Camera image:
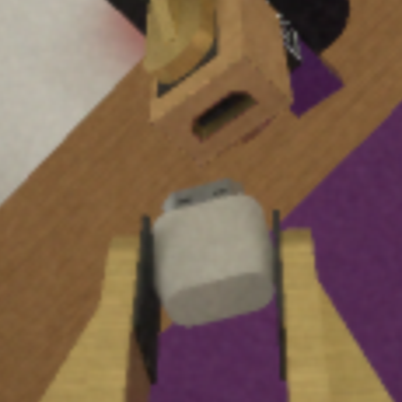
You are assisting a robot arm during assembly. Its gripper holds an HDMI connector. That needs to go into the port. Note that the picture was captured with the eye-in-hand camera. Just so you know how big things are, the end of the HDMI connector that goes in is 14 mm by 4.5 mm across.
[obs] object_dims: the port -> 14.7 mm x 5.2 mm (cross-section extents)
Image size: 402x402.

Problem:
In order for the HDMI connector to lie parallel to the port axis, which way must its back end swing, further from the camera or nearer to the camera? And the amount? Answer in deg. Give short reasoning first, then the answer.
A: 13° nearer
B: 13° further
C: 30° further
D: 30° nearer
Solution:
If it were straight, the HDMI connector would be seen about 42° from end-on
It's seen about 29° from end-on
Its back end leans 42 - 29 = 13° nearer to the camera, so its tip points further from the camera
Final answer: B
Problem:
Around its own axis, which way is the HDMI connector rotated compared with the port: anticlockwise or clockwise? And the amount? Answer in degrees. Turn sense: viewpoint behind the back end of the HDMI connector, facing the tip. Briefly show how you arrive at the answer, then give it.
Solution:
Across its tip, its midline runs from (163, 206) to (242, 185)
Matched to the port, that would run from (173, 220) to (234, 170)
So it's rolled about 27° clockwise
Final answer: Clockwise, 27°
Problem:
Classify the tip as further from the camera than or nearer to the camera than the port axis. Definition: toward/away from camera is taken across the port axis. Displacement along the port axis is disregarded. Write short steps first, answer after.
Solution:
Tip at (203, 195), port at (220, 114)
Gap along the axis ≈ 29.9 mm
Pushed straight in, it lands at (202, 96)
Its miss has a component of 18.1 px nearer to the camera
Scale that way ≈ 4.02 px/mm
Offset = 18.1 / 4.02 = 4.5 mm
Final answer: Nearer
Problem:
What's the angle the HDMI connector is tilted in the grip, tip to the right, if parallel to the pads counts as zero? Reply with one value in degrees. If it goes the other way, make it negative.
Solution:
-7
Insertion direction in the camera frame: [-0.05, -0.52, 0.85]
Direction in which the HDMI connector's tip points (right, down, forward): [-0.13, -0.31, 0.94]
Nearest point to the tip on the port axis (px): (224, 214)
